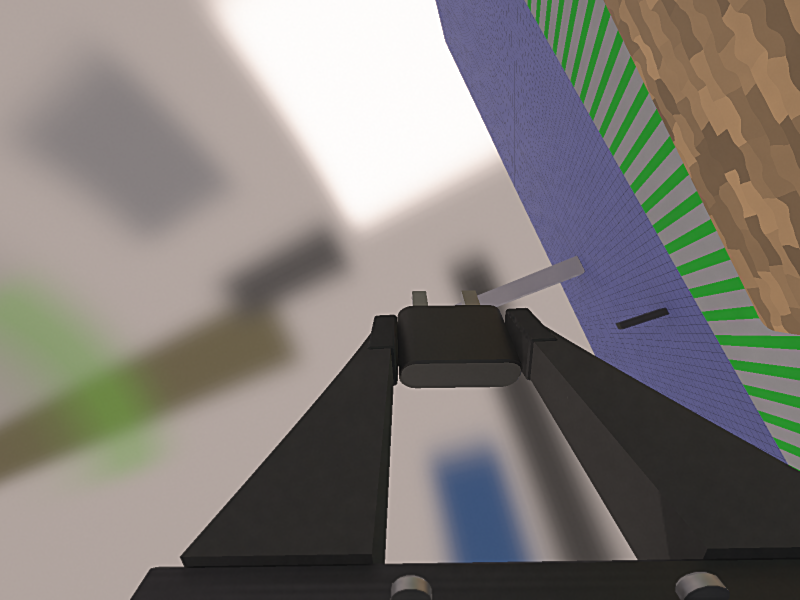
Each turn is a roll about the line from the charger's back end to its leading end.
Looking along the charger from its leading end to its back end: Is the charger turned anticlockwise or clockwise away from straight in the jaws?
anticlockwise

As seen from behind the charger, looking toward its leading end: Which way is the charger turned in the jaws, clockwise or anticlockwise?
clockwise

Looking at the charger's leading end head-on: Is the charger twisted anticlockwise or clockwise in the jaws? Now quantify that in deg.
anticlockwise, 4 deg
